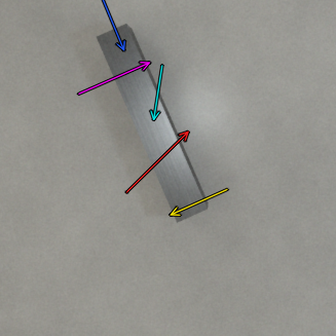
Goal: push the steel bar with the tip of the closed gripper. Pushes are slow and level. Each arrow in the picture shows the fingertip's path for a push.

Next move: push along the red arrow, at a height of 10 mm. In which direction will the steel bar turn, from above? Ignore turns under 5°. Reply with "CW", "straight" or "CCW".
CCW
